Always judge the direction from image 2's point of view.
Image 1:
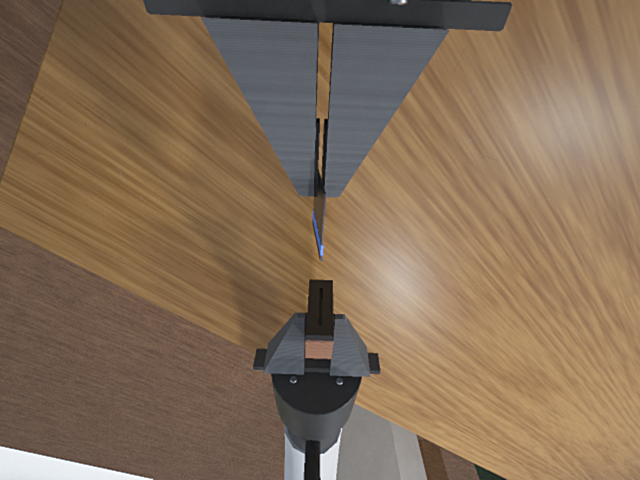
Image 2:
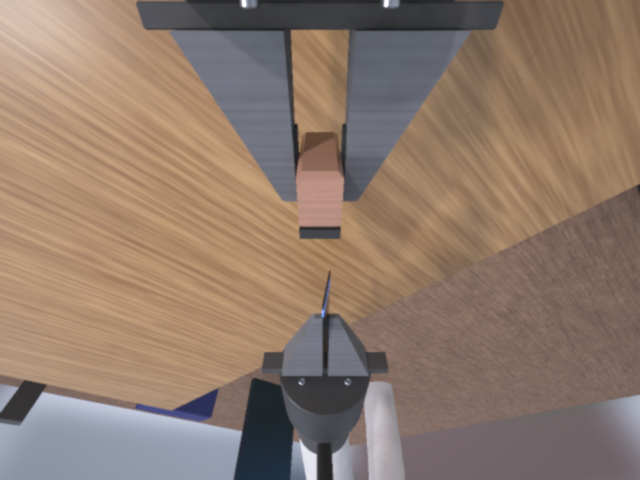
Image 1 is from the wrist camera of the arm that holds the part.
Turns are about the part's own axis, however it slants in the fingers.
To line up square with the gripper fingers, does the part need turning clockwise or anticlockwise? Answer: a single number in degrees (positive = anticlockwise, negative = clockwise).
10
